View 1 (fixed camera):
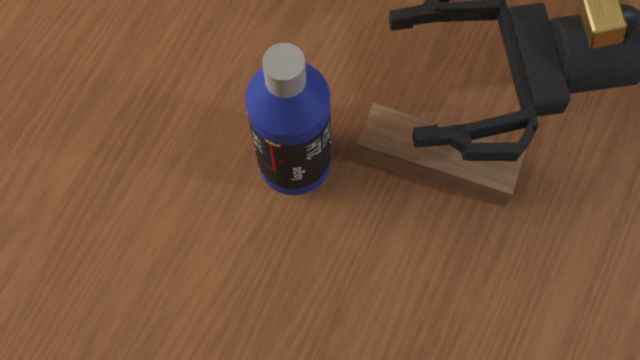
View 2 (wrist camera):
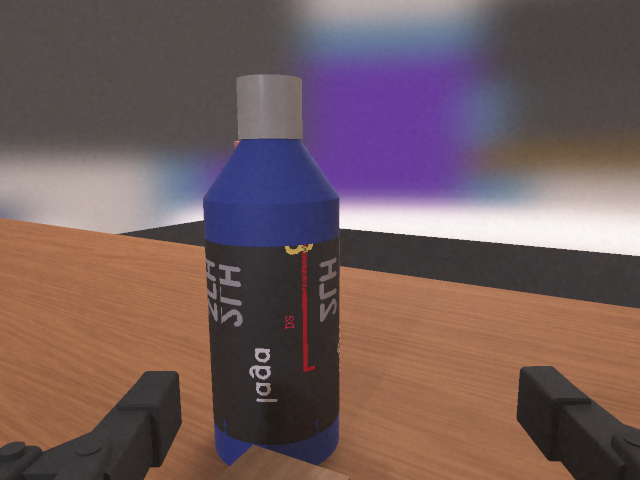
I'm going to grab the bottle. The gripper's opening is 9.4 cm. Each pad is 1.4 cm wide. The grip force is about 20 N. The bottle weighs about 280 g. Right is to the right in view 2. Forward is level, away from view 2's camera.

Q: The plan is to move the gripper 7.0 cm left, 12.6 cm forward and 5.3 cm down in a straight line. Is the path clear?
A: No.
